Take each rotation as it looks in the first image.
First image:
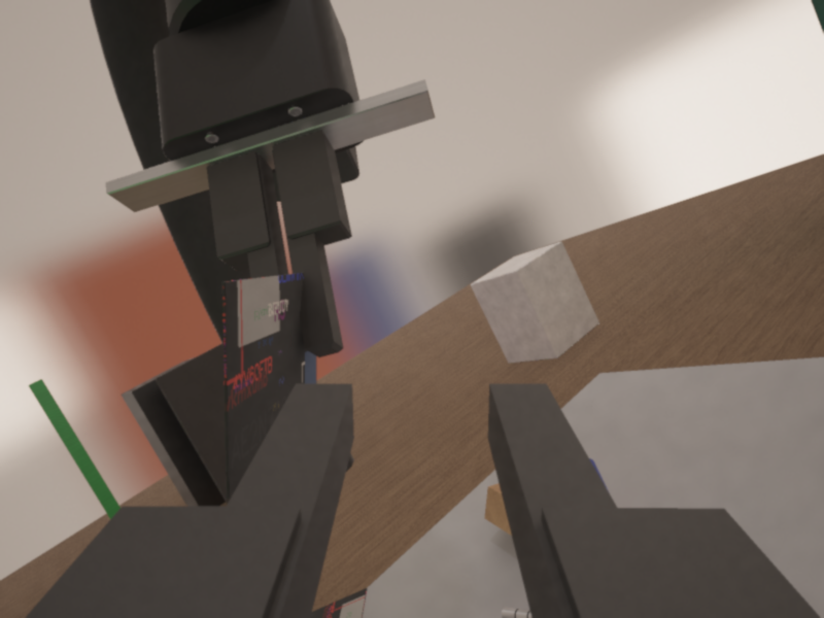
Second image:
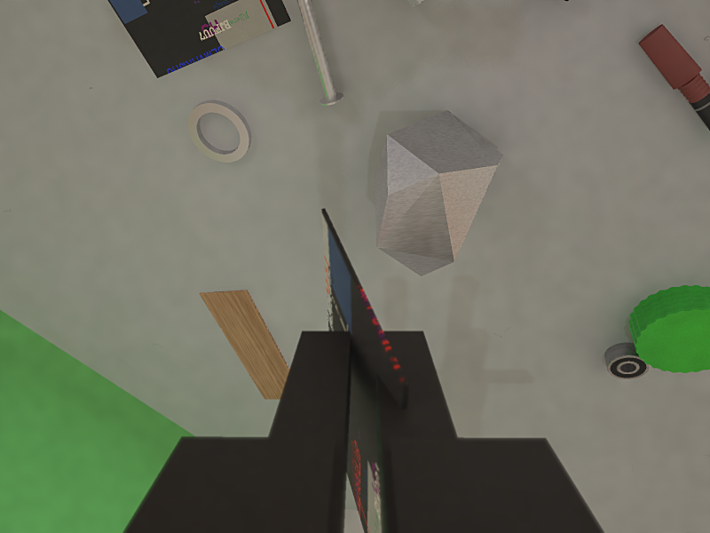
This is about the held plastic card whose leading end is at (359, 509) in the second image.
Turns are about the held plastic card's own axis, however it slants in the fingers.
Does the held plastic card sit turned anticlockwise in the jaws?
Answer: no

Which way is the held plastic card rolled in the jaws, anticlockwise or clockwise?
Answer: clockwise

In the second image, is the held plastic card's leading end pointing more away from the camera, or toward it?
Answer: away
